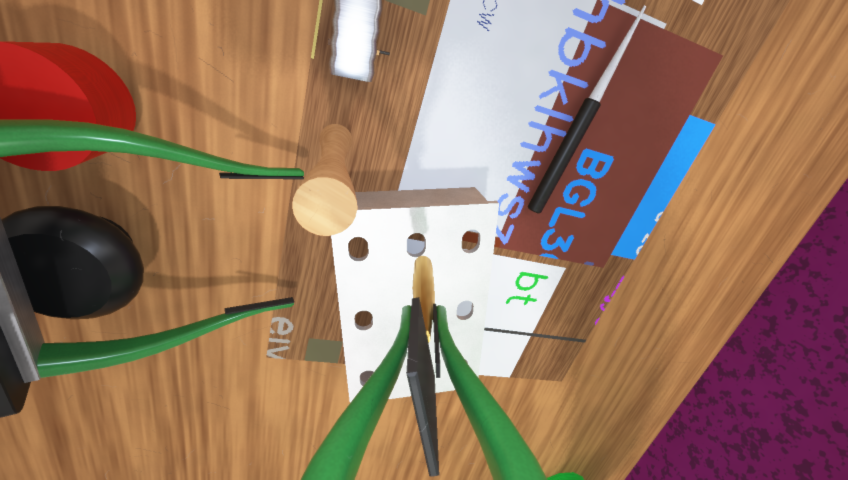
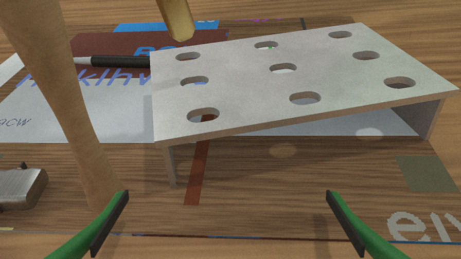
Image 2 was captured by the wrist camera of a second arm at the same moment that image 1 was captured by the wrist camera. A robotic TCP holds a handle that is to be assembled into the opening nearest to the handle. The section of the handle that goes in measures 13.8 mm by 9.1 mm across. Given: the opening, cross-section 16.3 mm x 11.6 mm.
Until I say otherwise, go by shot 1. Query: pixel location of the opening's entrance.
(416,245)
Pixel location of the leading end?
(423,265)
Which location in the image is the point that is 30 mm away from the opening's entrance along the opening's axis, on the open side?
(425,272)
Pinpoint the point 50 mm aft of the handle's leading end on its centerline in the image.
(423,309)
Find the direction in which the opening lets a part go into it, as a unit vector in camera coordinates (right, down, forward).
[-0.18, -0.45, 0.87]
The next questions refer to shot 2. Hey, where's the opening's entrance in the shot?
(194,81)
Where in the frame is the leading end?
(185,37)
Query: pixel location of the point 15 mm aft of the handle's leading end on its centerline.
(175,11)
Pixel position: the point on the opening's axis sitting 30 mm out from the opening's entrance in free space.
(187,29)
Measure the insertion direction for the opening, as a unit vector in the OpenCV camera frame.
[0.06, 0.78, 0.62]
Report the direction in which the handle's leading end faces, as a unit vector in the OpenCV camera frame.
[0.21, 0.62, 0.76]
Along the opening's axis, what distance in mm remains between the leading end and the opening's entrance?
26.1 mm
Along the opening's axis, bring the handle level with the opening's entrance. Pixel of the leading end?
(191,82)
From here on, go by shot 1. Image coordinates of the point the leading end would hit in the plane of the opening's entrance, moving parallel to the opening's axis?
(415,242)
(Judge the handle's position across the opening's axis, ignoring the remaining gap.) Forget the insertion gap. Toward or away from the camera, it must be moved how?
Away from the camera
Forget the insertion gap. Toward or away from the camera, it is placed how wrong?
Too much toward the camera
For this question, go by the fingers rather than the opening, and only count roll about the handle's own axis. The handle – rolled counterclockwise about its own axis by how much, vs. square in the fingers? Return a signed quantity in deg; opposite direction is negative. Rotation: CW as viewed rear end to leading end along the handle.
10
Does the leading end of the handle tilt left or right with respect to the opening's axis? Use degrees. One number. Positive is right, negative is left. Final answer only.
6
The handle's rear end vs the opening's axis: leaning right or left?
Left
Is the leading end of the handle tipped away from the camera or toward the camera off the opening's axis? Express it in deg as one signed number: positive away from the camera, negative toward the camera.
14
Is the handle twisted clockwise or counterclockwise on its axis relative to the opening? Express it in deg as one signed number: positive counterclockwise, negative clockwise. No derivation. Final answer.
10
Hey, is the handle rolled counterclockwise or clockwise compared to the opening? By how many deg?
Counterclockwise, 10°
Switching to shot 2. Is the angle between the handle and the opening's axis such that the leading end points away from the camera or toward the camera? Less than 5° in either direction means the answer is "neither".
Away
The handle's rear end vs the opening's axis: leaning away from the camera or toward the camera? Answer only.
Toward
